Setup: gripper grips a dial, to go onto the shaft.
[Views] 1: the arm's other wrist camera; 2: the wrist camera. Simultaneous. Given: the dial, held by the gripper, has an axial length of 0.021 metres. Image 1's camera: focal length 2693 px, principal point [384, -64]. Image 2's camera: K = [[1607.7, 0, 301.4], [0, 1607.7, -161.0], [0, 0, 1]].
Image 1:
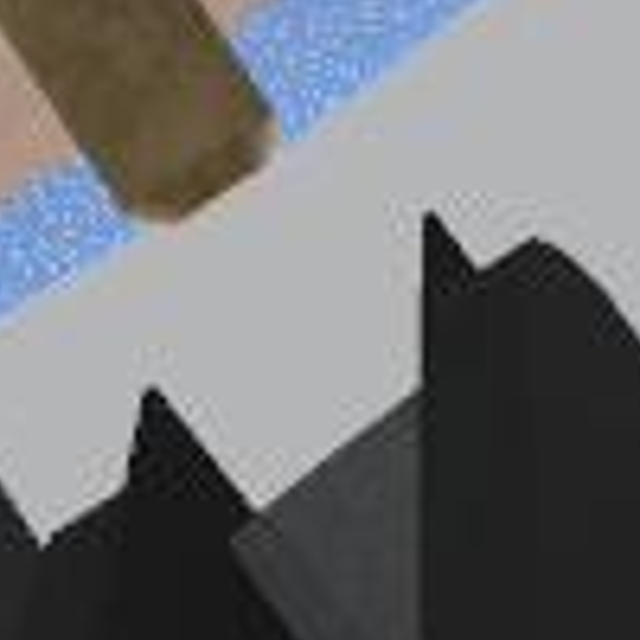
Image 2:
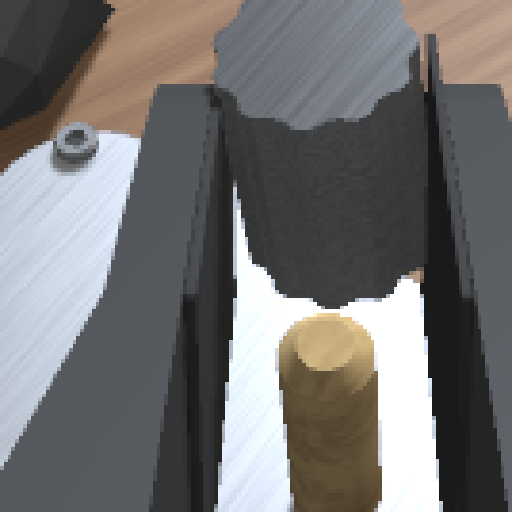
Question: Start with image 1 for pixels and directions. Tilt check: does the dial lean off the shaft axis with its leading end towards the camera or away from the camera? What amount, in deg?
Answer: 0.4° away

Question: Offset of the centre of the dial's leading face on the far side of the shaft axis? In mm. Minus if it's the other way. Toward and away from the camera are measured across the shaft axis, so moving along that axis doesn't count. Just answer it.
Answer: 2.5

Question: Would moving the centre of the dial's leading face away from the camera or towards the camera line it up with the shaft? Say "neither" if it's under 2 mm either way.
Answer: towards

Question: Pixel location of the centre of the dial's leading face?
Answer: [355, 441]

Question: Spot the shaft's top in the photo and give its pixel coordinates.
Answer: [221, 197]

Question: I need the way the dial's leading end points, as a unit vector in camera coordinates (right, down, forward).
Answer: [-0.60, -0.79, 0.11]

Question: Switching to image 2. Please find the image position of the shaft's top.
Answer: [325, 344]

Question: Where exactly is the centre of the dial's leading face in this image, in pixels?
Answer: [340, 228]

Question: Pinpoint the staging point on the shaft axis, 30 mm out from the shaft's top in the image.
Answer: [307, 105]

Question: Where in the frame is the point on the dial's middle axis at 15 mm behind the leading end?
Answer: [322, 102]

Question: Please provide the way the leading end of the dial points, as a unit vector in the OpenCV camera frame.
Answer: [0.11, 0.77, 0.62]

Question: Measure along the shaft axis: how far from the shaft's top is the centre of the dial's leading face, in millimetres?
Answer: 12.8 mm

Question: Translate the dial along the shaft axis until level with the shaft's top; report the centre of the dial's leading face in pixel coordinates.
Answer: [346, 322]

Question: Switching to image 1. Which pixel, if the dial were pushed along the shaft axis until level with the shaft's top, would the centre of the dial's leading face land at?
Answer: [204, 212]
